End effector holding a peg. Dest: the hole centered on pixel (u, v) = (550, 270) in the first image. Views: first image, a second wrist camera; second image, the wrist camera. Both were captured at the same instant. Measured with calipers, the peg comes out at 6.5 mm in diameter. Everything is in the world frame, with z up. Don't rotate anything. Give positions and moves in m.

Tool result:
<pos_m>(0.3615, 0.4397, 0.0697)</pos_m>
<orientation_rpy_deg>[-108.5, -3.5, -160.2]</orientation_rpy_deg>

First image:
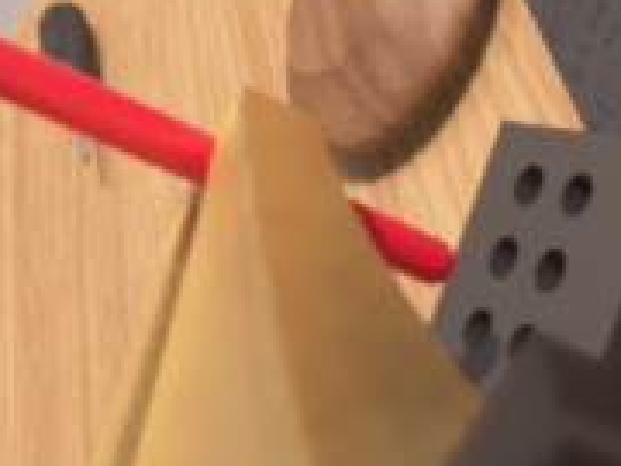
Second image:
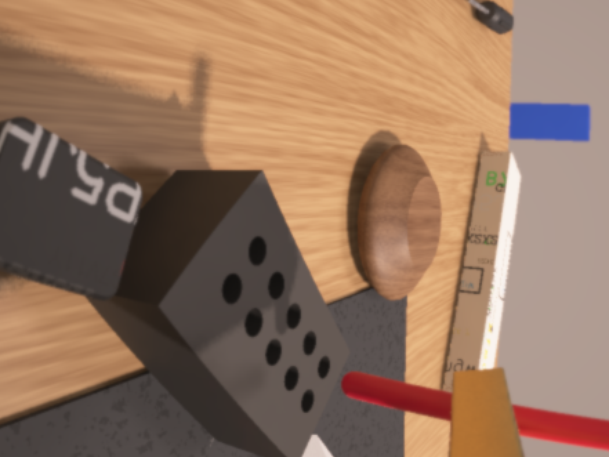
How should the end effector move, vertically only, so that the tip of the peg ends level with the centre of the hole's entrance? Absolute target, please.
(0.3615, 0.4397, 0.0524)
